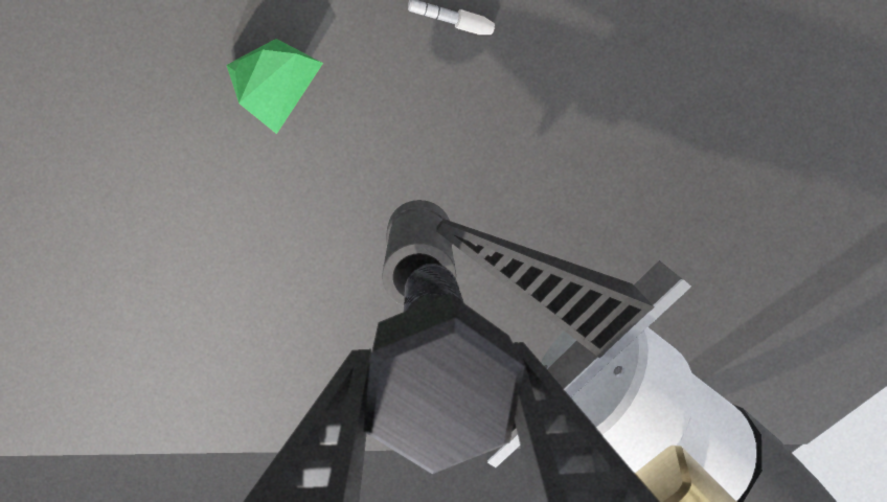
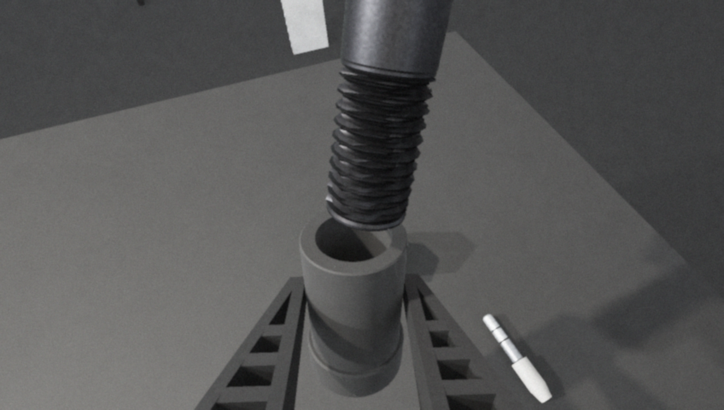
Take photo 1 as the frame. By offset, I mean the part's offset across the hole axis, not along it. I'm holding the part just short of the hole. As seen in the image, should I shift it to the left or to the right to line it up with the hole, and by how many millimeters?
To the left, 4.6 mm
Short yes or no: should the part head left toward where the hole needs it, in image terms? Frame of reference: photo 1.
Yes
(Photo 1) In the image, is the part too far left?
No
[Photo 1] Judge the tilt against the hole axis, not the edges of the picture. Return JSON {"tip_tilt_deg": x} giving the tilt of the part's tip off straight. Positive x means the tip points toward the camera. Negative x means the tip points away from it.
{"tip_tilt_deg": -10}
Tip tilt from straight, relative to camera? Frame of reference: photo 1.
10° away from the camera.
